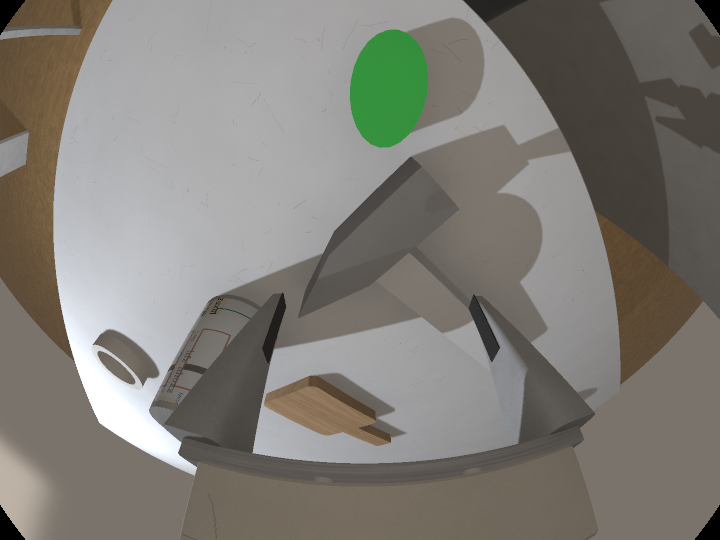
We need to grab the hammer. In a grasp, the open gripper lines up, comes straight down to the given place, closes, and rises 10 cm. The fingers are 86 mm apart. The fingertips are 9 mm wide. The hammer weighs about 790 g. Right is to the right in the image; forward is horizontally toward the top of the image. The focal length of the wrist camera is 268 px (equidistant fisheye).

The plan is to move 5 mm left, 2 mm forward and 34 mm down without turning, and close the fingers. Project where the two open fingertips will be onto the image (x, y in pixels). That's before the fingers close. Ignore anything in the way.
(289, 257) and (443, 260)

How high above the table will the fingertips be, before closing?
35 mm

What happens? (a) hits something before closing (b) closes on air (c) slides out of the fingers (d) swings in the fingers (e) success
b

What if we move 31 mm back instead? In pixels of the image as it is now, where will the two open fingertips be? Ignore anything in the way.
(295, 344) and (456, 344)
